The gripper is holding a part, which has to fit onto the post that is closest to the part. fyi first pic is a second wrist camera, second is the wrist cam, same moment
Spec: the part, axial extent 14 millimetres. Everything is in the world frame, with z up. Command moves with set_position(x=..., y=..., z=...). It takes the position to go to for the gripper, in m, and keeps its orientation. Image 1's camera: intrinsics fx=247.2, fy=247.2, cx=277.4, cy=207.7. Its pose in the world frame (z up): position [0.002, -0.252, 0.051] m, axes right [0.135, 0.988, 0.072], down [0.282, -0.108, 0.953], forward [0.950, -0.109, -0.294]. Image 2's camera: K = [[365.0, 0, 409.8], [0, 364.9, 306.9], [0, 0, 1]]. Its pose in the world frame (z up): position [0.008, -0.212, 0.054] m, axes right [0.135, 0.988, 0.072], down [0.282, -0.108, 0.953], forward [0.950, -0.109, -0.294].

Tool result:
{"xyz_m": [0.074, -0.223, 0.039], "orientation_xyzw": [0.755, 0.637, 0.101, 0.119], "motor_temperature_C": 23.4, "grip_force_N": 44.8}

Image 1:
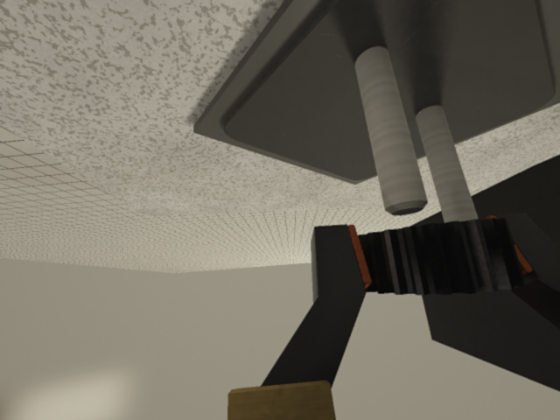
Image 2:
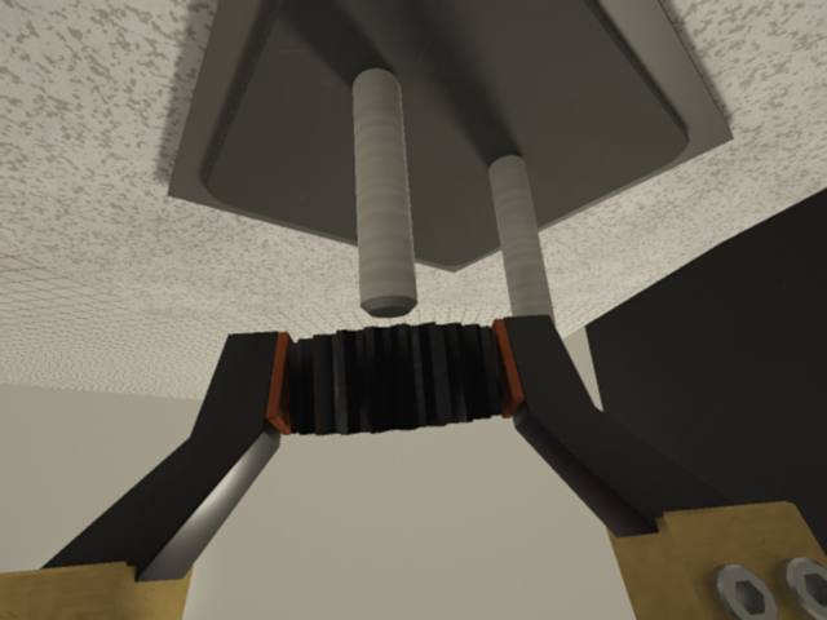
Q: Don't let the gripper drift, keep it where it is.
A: set_position(x=0.074, y=-0.223, z=0.039)
